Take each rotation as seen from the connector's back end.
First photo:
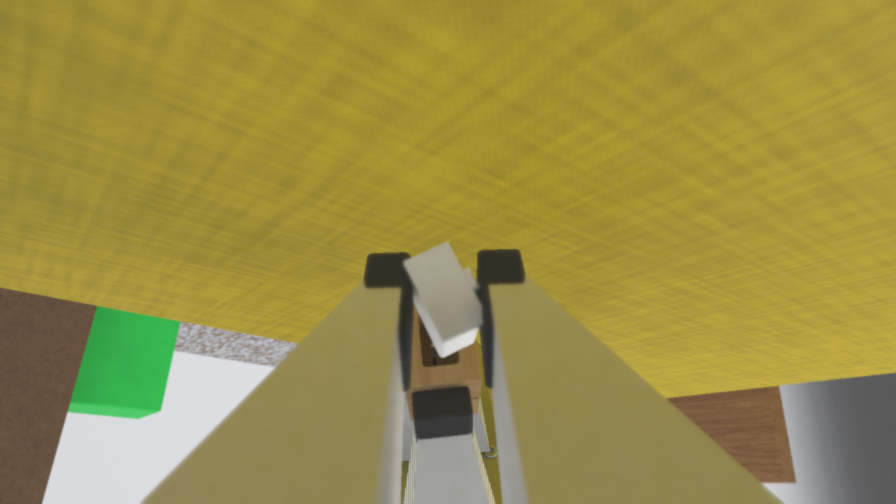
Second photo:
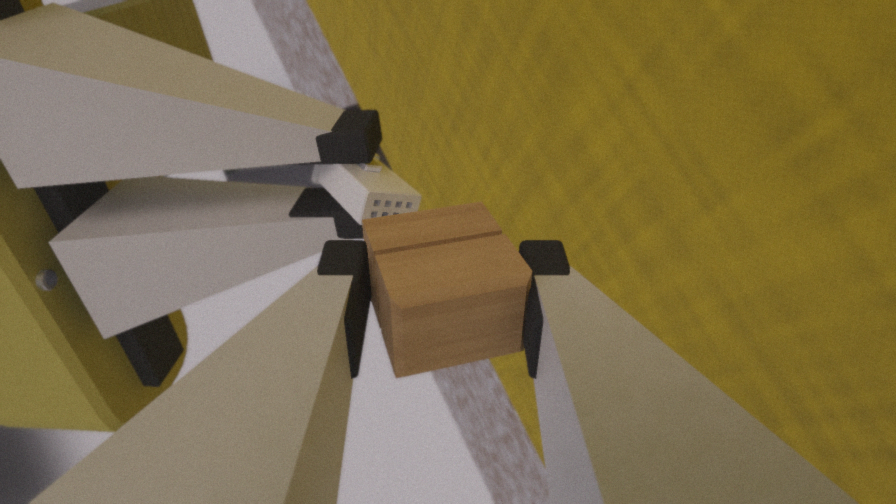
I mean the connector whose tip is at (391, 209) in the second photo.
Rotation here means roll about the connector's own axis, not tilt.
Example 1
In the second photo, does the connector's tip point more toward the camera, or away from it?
Toward
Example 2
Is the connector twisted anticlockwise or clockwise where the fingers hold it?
Anticlockwise
